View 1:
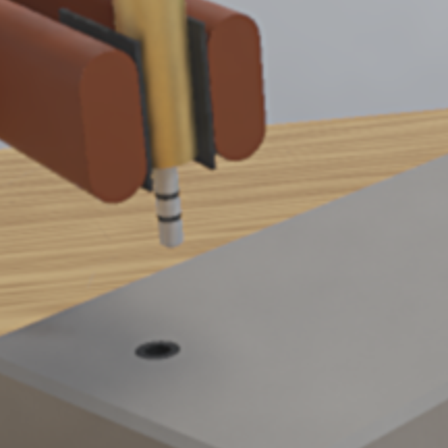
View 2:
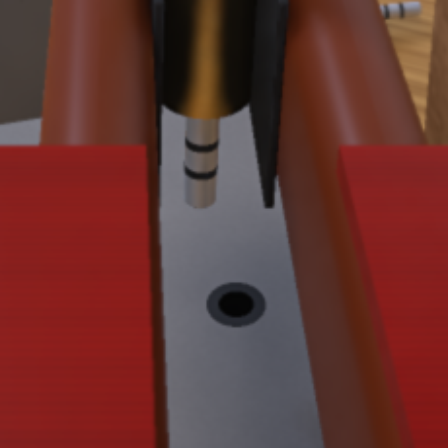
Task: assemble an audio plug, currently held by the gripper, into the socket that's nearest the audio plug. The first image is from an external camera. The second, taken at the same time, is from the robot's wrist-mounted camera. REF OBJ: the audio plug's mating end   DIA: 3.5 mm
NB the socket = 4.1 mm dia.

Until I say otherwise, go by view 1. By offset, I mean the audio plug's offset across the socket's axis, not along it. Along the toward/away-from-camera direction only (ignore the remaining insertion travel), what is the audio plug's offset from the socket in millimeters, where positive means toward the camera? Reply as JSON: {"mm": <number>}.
{"mm": -2}
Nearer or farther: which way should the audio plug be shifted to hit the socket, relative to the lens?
Nearer
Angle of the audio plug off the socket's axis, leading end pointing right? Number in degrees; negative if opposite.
+1
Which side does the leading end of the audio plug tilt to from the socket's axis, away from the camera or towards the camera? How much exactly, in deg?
Away, 6 degrees
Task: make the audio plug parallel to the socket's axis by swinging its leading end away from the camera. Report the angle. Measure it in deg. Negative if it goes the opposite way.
-6
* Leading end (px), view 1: [171, 243]
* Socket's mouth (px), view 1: [157, 350]
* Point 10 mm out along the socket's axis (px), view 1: [152, 286]
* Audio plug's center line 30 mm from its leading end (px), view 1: [153, 47]
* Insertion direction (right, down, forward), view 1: [0.07, 0.95, 0.30]
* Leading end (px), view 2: [199, 201]
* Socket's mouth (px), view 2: [236, 304]
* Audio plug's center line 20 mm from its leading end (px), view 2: [205, 42]
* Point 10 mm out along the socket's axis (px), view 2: [234, 240]
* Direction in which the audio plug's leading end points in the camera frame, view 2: [0.00, 0.87, 0.50]
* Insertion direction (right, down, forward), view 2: [0.07, 0.82, 0.56]
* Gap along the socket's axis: 16 mm
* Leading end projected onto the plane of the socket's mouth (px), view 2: [204, 304]
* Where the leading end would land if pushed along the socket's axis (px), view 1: [179, 344]
